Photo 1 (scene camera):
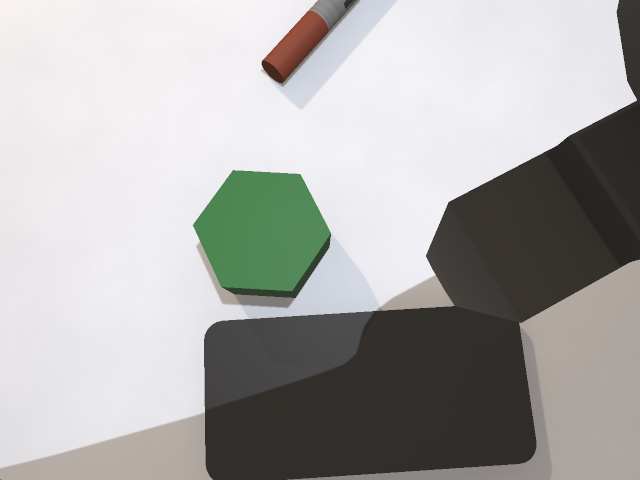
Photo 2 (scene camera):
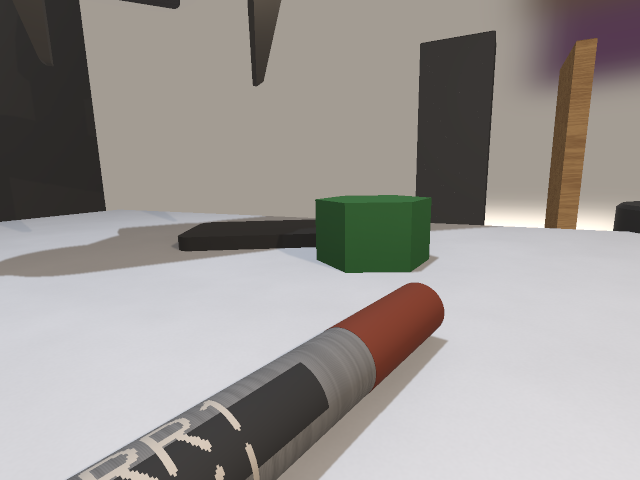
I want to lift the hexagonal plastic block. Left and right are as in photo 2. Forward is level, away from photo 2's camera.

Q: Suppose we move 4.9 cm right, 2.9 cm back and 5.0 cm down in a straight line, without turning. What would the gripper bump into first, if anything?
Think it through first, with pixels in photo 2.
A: Path of the gripper's tip: (165, 76) to (250, 168)
Height above the table: 10.3 cm to 5.2 cm
Nothing is in the way.
Answer: Nothing
